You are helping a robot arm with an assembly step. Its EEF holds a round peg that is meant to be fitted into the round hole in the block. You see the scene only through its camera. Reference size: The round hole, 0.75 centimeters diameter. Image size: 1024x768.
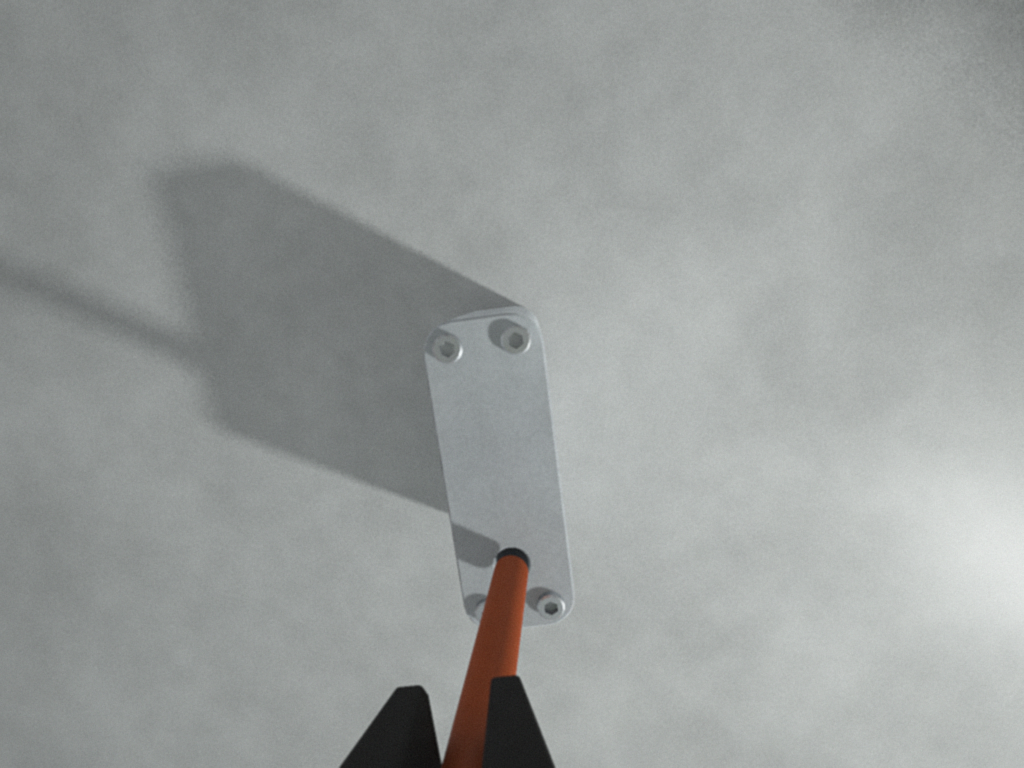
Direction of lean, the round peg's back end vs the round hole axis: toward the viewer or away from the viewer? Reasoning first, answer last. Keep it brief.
Tip at [511, 572]
30 mm back along its center line: [493, 661]
If it were straight, that would be at [504, 676]
The difference has a component of 13.3 px toward the viewer
At about 5.81 px/mm, that's 13.3 / 5.81 = 2.3 mm
Its back end leans asin(2.3 / 30) = 4° that way, so its tip points away from the viewer
=> toward

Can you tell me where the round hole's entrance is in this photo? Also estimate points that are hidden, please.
[511, 564]

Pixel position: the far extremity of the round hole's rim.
[510, 580]

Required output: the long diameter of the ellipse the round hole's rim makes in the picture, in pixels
35 px

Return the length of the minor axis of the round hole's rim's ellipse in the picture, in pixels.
32 px

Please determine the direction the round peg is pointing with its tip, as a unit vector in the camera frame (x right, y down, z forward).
[0.09, -0.10, 0.99]

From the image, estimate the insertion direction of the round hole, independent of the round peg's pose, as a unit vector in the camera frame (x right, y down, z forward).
[0.03, -0.18, 0.98]

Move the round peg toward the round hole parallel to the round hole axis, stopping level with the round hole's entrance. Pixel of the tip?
[511, 563]

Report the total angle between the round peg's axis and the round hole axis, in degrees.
6 deg
